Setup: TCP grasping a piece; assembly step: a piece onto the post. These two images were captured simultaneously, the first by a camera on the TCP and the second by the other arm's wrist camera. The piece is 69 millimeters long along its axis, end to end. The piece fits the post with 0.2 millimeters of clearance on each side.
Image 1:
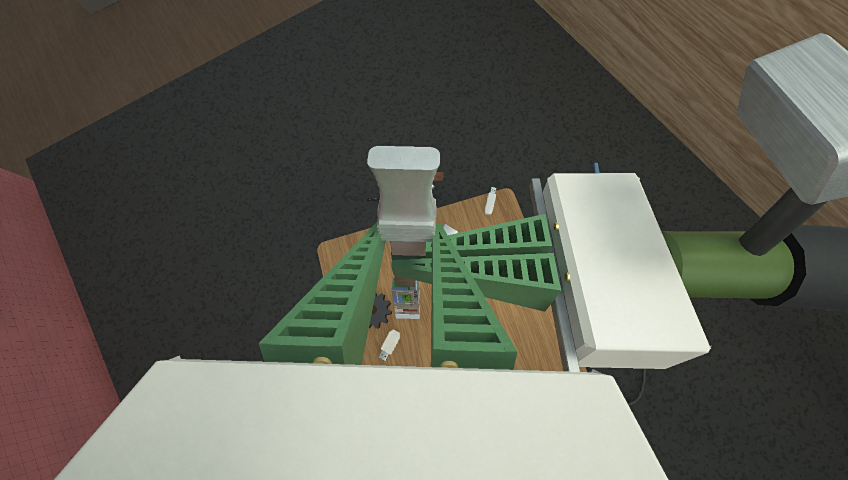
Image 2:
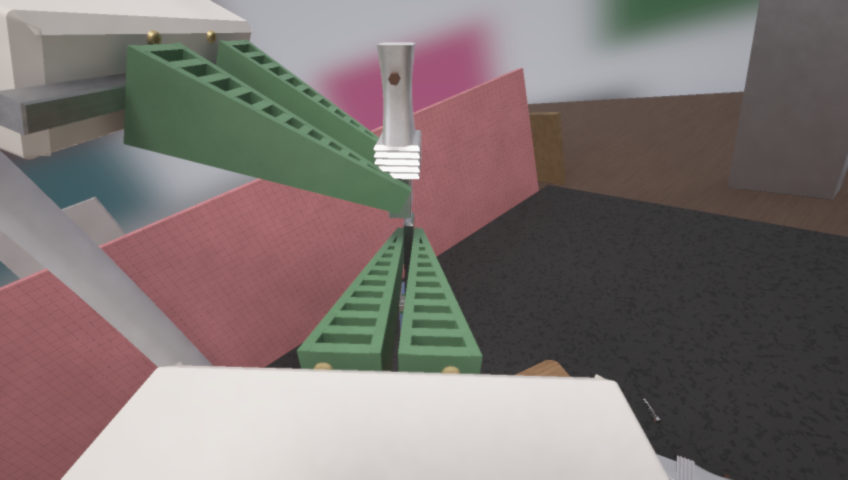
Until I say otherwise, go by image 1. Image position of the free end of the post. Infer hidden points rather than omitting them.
(402, 248)
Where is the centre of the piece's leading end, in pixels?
(409, 247)
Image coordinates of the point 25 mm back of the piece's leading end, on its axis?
(407, 222)
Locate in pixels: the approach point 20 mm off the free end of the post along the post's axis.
(400, 229)
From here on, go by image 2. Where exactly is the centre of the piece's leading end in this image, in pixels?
(401, 209)
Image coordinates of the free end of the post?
(409, 217)
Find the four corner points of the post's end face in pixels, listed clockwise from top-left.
(407, 211), (412, 212), (410, 222), (405, 222)
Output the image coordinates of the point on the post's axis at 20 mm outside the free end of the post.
(408, 179)
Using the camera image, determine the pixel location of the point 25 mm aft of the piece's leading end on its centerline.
(400, 158)
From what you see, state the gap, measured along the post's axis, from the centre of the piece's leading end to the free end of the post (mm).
6.5 mm
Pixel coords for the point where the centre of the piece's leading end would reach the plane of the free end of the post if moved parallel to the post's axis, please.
(401, 221)
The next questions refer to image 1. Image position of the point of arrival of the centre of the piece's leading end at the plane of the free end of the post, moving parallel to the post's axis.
(409, 253)
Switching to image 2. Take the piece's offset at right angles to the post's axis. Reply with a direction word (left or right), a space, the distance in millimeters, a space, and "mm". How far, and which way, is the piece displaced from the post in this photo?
left 3.8 mm
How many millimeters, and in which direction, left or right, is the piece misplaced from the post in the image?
3.8 mm, left
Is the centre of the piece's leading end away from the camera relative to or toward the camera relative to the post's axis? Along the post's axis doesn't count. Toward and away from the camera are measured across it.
toward
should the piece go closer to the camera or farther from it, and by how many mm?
farther from the camera, 4.0 mm
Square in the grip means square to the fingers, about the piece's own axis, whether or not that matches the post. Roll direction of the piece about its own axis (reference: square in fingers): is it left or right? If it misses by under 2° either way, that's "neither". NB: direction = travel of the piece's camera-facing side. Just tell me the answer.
neither
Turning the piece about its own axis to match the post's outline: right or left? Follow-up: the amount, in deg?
0°
